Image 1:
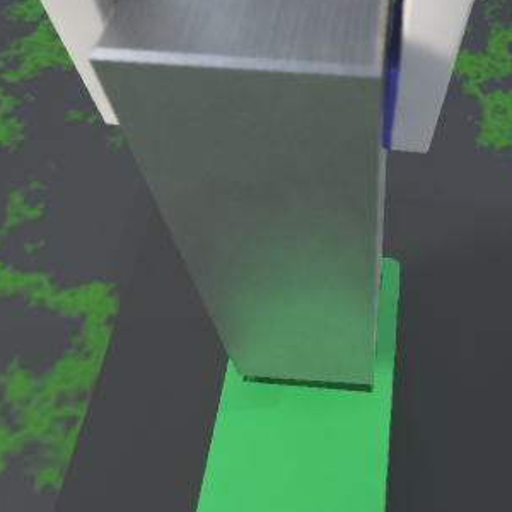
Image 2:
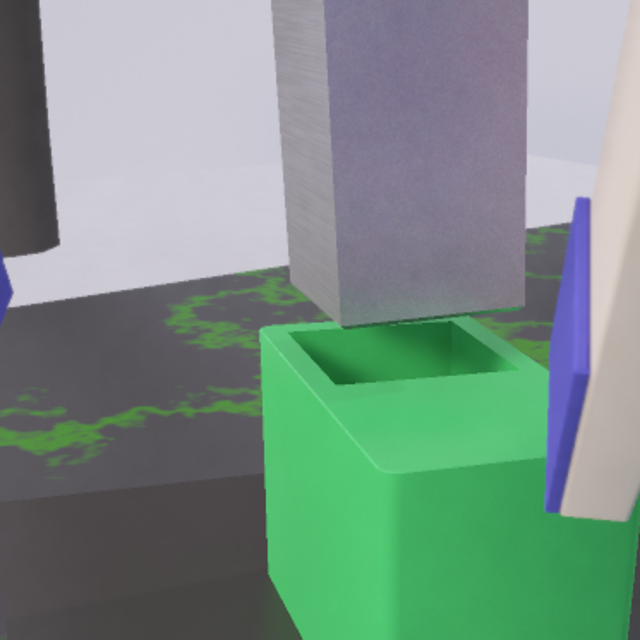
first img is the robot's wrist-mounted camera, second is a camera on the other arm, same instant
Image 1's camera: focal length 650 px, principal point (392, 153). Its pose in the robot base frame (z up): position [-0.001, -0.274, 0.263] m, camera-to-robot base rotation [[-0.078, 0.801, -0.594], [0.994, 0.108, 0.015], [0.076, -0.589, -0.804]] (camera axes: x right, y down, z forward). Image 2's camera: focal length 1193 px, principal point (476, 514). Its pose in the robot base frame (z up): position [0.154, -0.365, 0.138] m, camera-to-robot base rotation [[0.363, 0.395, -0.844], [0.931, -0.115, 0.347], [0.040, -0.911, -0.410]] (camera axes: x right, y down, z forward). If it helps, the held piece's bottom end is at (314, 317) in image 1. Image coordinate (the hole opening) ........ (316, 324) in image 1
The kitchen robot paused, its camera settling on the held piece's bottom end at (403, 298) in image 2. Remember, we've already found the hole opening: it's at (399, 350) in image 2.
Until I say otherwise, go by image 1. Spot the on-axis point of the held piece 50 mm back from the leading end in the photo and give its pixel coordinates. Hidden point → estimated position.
(300, 231)
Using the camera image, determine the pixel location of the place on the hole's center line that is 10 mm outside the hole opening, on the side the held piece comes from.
(315, 311)
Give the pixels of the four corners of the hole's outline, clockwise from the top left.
(265, 263), (382, 273), (372, 392), (242, 381)
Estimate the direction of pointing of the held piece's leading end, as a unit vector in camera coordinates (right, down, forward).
[-0.03, 0.60, 0.80]
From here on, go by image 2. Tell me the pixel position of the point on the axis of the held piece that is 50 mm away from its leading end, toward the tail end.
(395, 34)
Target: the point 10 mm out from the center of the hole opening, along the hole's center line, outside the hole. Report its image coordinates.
(399, 303)
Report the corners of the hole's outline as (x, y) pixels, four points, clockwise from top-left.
(286, 331), (451, 321), (520, 370), (336, 385)
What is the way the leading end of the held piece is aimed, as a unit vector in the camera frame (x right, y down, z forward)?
[0.00, 0.91, 0.42]
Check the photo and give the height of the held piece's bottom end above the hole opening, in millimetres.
11.6 mm
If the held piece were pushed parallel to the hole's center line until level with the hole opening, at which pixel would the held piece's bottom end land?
(402, 353)
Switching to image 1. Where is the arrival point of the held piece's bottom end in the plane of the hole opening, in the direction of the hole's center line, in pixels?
(315, 331)
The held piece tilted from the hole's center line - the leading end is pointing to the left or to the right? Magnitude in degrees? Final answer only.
Right, 2°
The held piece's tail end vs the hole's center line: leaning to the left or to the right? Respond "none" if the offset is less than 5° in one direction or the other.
none
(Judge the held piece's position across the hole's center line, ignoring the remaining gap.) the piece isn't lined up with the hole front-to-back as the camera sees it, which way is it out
forward, toward the camera
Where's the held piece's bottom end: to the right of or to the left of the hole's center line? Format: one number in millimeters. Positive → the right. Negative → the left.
-0.6
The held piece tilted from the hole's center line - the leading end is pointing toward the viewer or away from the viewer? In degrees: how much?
Toward, 1°
